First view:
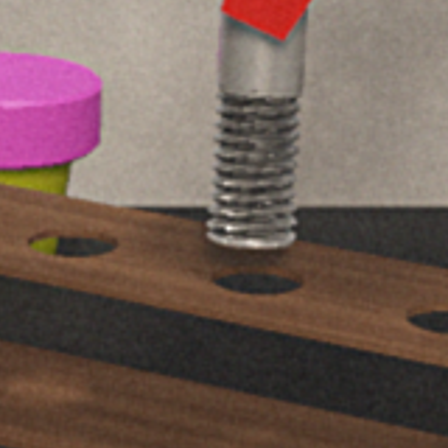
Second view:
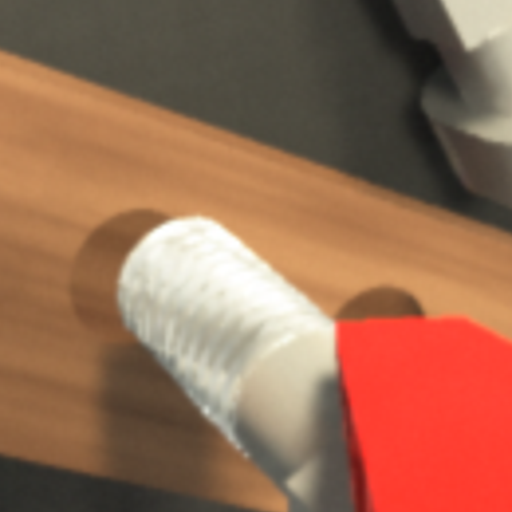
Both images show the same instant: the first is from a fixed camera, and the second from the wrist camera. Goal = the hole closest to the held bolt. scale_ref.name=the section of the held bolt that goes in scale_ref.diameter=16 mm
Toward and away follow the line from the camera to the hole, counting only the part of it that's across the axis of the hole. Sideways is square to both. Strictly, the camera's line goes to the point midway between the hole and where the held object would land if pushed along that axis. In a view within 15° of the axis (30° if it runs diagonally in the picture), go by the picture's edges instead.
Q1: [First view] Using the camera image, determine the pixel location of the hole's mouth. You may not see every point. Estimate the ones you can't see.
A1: (257, 279)
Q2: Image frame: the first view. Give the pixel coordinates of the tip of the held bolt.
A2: (250, 241)
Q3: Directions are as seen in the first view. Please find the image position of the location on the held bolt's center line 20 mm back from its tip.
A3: (257, 130)
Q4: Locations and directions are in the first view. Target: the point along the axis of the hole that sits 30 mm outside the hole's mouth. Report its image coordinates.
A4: (266, 119)
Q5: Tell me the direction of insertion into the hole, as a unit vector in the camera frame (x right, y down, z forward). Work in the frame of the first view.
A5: [-0.07, 0.96, 0.28]
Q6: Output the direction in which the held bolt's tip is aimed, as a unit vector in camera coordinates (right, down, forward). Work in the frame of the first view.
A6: [-0.07, 0.99, 0.14]
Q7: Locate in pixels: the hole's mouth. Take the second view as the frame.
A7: (134, 276)
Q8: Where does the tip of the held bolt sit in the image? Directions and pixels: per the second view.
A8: (176, 279)
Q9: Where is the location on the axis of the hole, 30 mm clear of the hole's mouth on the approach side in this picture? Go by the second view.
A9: (262, 364)
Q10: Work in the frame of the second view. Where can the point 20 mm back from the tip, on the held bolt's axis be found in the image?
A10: (262, 362)
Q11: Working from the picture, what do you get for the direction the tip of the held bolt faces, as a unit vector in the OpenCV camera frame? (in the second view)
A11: [-0.44, -0.35, 0.83]
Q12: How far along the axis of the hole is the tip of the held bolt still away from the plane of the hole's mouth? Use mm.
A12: 8 mm
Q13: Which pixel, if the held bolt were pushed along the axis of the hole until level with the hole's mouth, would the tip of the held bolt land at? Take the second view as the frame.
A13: (146, 259)
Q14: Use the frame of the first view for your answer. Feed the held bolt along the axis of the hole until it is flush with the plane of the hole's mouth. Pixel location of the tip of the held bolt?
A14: (248, 282)
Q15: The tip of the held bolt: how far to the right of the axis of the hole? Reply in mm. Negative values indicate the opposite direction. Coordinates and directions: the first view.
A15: -2
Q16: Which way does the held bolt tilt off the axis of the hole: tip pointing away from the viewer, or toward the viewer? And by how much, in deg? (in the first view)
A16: toward, 8°
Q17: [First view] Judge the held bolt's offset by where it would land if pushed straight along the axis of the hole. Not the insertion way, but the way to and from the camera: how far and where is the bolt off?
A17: 2 mm too close to the camera
